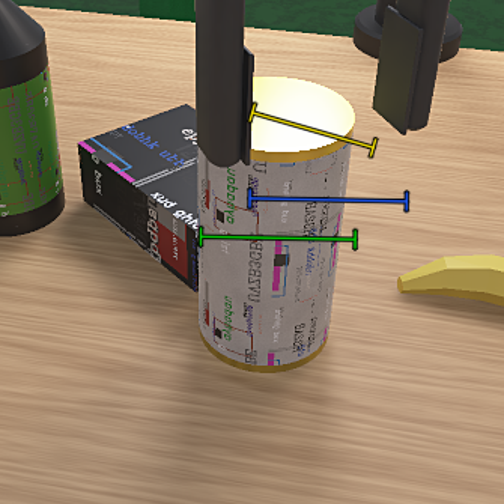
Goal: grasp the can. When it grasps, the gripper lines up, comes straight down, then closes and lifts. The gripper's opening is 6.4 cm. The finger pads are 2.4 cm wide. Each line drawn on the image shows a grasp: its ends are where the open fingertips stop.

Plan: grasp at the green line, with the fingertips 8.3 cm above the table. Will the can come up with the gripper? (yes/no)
no
